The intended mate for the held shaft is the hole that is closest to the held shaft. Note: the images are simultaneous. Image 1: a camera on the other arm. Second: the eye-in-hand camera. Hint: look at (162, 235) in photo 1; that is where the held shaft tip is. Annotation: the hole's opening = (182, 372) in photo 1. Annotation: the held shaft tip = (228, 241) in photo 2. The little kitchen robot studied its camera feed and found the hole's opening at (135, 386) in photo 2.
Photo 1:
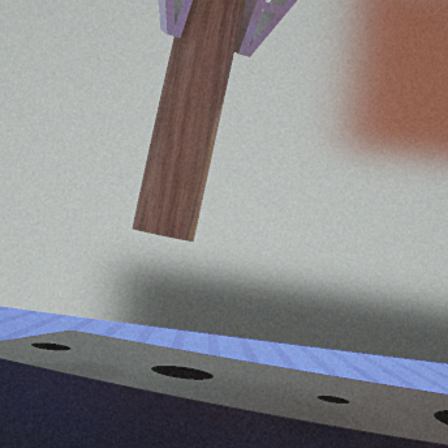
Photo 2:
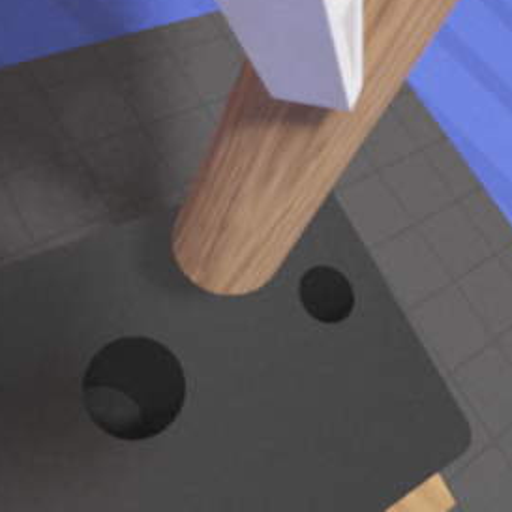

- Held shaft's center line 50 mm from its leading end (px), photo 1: (196, 81)
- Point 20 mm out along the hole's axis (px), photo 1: (190, 311)
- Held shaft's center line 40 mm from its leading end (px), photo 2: (293, 121)
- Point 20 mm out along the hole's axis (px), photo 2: (163, 351)
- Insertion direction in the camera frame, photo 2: [-0.45, 0.58, 0.68]
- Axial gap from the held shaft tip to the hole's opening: 43.0 mm
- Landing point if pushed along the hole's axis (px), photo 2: (160, 331)
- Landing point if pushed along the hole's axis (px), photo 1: (146, 370)
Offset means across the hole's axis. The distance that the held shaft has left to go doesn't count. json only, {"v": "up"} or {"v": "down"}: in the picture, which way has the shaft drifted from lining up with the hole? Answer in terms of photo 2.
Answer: {"v": "up"}
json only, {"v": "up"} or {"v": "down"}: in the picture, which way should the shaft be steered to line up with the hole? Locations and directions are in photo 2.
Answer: {"v": "down"}
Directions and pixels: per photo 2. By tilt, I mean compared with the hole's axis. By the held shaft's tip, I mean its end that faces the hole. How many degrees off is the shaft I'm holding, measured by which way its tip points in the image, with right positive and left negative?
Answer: 6°
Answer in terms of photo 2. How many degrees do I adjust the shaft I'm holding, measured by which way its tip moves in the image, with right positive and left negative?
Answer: -6°
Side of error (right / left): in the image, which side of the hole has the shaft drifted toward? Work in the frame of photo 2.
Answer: Right
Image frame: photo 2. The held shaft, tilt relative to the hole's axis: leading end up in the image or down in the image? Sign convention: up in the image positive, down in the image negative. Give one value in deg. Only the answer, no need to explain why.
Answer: 2
